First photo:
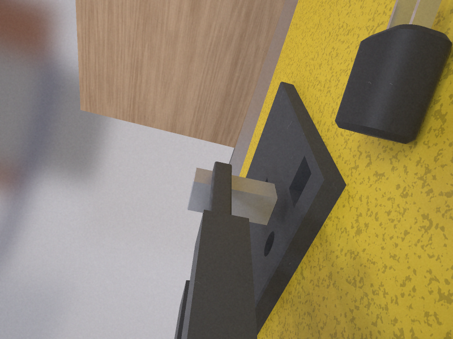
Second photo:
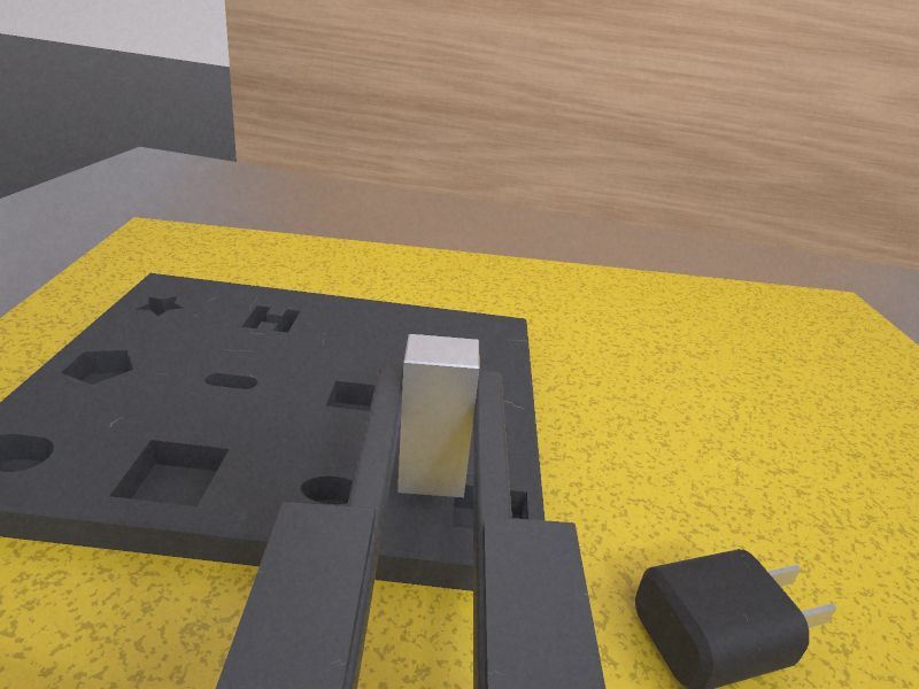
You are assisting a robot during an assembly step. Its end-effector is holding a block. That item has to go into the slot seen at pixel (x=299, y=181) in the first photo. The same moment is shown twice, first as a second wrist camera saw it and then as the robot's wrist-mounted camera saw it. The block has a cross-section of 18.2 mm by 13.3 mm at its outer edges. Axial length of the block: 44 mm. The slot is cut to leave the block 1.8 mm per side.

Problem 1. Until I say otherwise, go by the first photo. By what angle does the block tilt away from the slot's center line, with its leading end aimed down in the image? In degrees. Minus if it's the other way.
-1
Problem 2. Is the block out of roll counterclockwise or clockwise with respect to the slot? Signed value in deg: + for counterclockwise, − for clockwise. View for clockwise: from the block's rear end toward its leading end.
2
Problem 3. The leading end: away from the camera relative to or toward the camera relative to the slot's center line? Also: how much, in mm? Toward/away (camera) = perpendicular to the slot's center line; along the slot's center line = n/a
10.3 mm away
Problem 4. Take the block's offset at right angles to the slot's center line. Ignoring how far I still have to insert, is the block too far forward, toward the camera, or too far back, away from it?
It's too far back.
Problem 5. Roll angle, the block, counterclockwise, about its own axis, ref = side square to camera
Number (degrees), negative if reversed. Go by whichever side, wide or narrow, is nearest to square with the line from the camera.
-35
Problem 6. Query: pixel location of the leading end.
(271, 204)
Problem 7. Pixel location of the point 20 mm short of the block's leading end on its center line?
(235, 197)
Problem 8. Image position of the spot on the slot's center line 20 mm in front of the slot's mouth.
(261, 172)
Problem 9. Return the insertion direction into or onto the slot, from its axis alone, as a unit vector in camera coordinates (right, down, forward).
[0.97, 0.23, 0.12]
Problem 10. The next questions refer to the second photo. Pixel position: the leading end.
(432, 479)
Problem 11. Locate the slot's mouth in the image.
(491, 508)
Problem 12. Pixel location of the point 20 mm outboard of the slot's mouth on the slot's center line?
(501, 456)
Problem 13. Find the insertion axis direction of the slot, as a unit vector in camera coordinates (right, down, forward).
[-0.11, 0.85, 0.51]
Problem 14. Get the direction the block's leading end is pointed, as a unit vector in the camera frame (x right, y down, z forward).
[-0.08, 0.85, 0.52]
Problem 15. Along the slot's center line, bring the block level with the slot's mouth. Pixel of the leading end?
(429, 500)
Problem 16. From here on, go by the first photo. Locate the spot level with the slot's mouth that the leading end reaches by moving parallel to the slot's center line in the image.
(286, 207)
